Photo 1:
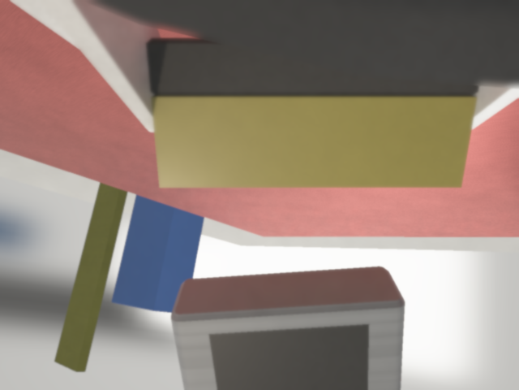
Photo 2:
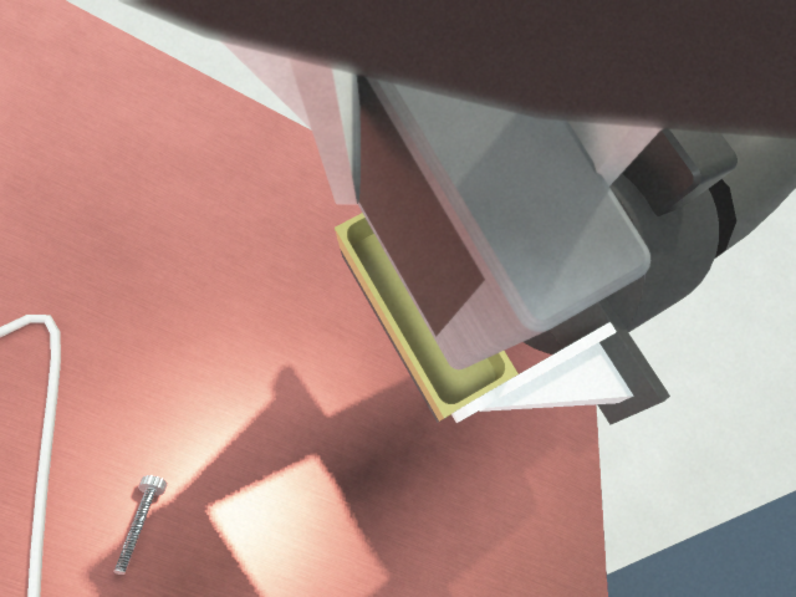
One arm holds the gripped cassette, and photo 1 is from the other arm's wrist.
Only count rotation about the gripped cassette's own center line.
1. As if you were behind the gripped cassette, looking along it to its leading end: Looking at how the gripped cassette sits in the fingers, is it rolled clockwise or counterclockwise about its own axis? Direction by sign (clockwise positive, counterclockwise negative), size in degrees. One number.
-29

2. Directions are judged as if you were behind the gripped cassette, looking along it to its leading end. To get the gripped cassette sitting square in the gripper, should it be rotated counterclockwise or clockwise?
Clockwise

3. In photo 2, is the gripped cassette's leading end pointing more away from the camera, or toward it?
Away

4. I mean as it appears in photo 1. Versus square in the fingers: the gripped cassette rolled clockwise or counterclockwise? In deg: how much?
Clockwise, 29°
